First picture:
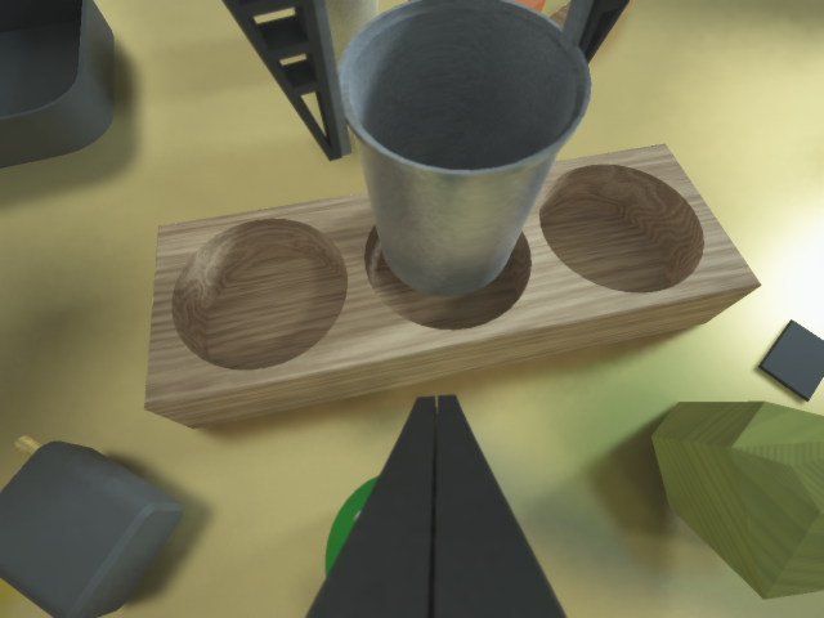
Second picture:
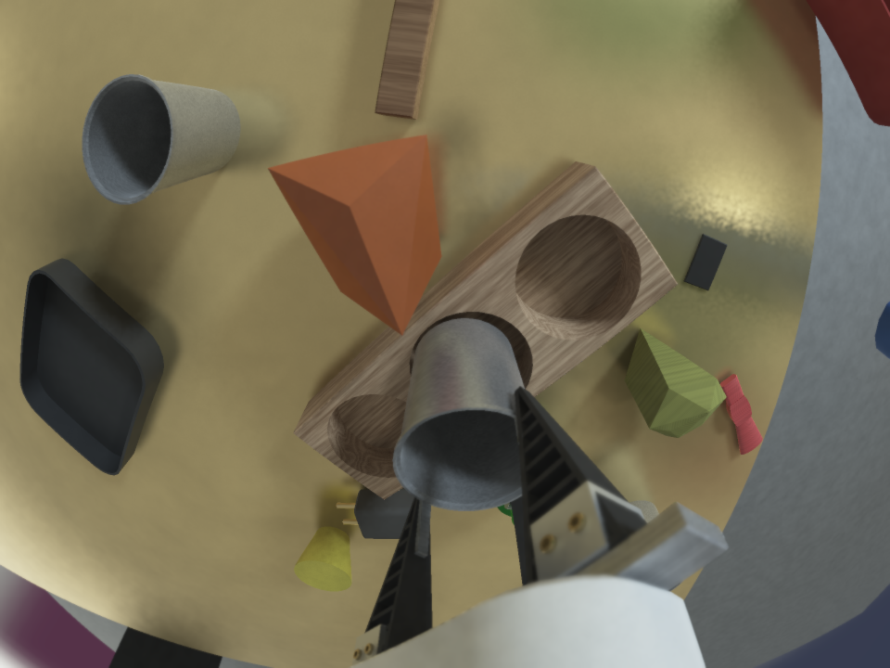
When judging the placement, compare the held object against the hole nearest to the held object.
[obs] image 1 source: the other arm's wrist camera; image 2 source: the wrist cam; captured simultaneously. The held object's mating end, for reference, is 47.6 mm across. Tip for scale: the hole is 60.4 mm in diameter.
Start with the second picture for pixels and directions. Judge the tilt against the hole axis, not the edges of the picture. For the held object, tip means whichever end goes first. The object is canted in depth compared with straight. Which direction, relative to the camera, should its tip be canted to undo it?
Away from the camera
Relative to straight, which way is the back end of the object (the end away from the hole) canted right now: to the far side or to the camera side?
Far side
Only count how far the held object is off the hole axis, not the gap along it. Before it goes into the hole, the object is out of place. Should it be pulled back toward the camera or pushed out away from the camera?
Pushed out
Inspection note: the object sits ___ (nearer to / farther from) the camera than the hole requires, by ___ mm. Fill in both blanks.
Nearer to, 5.0 mm
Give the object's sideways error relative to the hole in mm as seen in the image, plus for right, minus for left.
-3.4 mm
